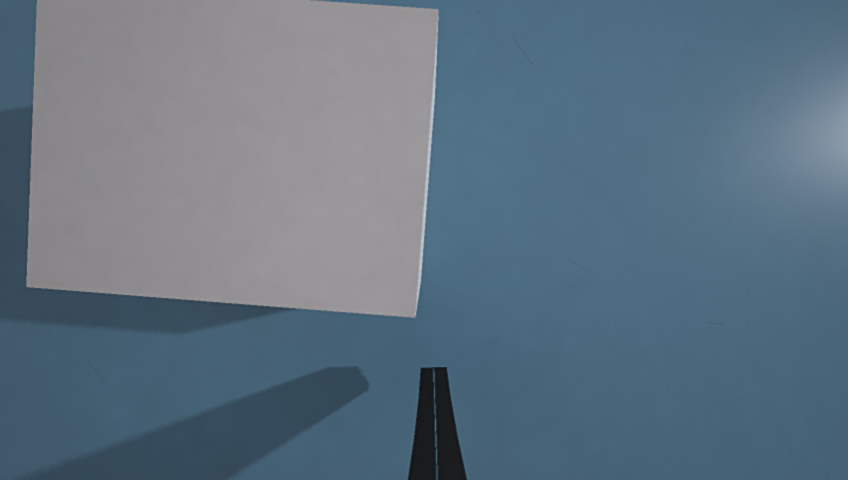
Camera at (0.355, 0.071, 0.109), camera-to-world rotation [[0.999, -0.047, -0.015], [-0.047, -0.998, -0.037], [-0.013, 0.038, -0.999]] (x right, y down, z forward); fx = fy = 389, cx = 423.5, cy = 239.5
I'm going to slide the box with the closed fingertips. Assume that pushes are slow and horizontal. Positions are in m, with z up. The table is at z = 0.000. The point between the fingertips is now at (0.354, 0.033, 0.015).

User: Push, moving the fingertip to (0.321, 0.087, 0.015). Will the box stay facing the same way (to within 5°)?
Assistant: No.

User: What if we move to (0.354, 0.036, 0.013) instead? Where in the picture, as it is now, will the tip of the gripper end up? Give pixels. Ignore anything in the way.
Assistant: (433, 362)
